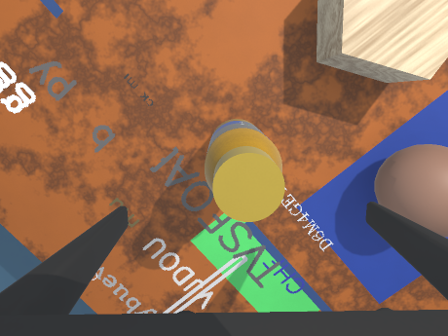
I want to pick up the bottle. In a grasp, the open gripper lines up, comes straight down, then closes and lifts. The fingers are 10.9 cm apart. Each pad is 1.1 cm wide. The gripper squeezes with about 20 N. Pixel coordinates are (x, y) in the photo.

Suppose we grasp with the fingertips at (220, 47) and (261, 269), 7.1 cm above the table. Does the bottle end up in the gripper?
Yes.
